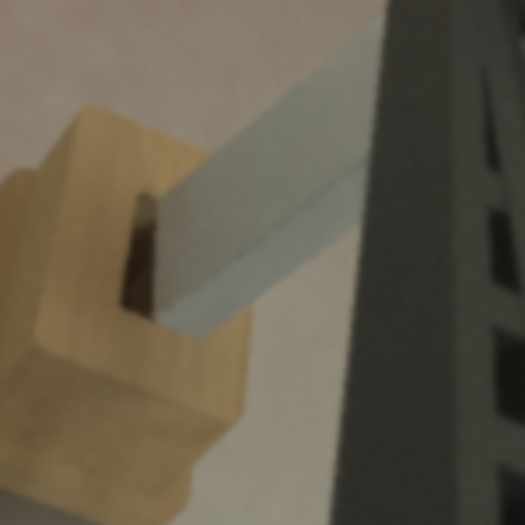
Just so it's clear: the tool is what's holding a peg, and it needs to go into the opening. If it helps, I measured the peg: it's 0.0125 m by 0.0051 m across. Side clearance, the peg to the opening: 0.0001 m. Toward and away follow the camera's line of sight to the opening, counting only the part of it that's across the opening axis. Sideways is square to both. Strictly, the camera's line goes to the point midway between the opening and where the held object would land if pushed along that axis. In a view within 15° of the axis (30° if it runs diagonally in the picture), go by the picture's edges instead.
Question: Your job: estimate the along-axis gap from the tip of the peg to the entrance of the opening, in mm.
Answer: 4.6 mm

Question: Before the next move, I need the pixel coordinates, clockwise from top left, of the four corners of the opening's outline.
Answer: (140, 186), (193, 208), (177, 326), (121, 304)

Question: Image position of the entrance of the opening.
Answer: (158, 254)

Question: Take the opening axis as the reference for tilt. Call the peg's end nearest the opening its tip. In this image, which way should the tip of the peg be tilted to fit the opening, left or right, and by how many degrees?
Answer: Right, 9 degrees

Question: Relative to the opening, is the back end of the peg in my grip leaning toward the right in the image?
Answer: Yes

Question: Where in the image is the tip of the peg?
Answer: (174, 271)

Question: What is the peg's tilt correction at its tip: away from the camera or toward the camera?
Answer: The tip needs 6° away from the camera.

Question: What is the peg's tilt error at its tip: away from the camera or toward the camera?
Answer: The tip is off by 6° toward the camera.

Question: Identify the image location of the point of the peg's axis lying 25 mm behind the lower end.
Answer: (365, 122)

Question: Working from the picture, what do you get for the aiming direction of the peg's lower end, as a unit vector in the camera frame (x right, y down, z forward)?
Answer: [-0.62, 0.60, 0.50]

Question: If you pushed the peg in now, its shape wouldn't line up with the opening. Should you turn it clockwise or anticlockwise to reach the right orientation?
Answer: Turn it clockwise.

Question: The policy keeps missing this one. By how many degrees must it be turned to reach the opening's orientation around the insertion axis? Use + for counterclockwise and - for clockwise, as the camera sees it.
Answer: -5°

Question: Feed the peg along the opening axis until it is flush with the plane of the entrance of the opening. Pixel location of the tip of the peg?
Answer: (150, 299)

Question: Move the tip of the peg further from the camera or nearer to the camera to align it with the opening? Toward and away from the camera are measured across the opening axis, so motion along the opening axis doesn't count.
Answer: Further
